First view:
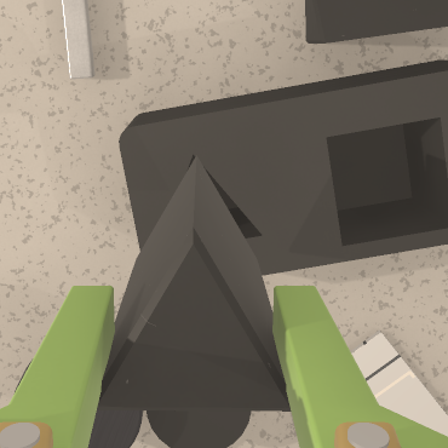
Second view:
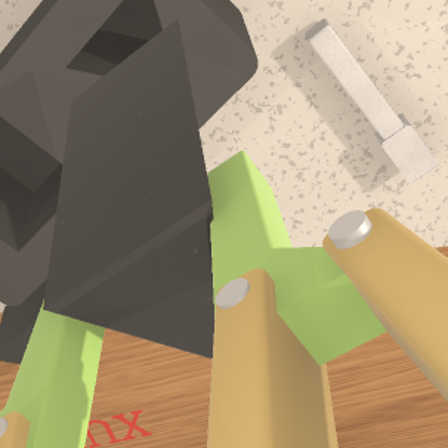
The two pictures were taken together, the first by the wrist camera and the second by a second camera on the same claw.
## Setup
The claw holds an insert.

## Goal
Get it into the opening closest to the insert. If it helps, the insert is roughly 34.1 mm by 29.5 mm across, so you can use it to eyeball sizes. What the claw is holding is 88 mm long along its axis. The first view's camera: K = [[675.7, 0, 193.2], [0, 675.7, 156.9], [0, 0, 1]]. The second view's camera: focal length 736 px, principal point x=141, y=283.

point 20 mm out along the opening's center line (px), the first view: x=205, y=232
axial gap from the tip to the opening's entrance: 27.0 mm
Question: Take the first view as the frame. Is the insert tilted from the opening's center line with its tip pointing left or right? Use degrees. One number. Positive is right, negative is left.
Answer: 0
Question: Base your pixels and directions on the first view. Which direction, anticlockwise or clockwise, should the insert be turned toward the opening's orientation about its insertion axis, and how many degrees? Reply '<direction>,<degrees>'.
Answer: anticlockwise,10
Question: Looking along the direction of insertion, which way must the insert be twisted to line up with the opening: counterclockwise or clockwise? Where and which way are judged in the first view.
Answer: counterclockwise
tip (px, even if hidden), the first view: x=196, y=223
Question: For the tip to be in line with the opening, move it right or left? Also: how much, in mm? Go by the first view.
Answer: 2.5 mm right
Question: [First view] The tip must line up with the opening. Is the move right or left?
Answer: right
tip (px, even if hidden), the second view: x=146, y=88
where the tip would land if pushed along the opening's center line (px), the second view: x=147, y=53
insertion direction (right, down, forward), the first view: [0.00, -0.17, 0.99]
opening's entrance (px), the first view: x=204, y=215
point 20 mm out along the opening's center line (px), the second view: x=129, y=71
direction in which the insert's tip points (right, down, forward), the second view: [-0.02, -0.60, 0.80]
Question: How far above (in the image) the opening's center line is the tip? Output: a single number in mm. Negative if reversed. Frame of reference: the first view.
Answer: 4.4
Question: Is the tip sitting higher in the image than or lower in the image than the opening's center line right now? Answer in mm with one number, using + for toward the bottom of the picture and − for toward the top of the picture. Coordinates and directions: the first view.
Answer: -4.4
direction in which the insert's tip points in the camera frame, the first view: [0.01, -0.13, 0.99]
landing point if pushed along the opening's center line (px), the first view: x=196, y=201
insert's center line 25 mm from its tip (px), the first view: x=196, y=247
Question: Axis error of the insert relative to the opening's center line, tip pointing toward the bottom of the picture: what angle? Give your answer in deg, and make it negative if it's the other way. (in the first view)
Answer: 2
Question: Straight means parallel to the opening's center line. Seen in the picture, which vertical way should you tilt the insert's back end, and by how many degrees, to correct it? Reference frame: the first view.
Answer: Down, 2°
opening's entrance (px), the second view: x=130, y=46
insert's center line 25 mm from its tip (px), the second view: x=149, y=131
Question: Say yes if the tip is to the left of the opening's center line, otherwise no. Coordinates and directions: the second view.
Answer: no
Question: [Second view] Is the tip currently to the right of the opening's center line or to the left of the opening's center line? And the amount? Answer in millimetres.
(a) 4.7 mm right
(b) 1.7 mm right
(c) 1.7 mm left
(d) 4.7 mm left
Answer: a
